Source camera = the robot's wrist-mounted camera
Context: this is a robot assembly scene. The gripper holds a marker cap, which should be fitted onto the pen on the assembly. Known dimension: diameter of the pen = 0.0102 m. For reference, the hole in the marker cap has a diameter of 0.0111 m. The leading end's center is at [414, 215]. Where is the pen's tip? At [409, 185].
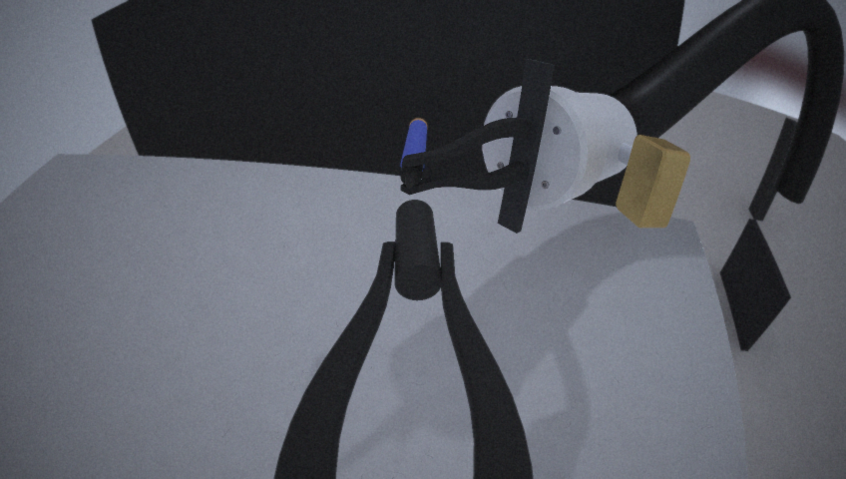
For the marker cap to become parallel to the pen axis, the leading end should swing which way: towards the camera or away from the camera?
away
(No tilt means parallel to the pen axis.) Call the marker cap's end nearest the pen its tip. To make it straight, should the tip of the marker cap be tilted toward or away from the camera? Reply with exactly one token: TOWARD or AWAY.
AWAY
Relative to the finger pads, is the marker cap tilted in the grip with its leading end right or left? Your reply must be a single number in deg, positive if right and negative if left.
-4
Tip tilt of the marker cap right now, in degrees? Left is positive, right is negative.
+5°
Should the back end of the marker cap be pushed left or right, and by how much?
Left, 5°
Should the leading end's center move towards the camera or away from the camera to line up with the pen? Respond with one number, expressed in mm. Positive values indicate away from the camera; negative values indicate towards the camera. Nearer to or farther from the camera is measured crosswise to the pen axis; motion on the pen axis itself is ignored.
-1.4
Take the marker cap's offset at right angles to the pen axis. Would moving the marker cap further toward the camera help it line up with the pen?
Yes
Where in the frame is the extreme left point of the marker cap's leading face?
[395, 214]
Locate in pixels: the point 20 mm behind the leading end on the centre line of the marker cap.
[416, 248]
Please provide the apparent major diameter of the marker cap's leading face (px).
37
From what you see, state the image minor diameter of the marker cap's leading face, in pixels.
32
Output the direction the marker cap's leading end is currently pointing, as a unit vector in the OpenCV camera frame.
[-0.05, -0.57, 0.82]
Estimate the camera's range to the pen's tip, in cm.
16.1 cm
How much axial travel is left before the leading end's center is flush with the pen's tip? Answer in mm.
24.0 mm
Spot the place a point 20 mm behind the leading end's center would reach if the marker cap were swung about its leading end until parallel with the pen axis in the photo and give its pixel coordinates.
[411, 244]
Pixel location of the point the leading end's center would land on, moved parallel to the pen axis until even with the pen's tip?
[417, 189]
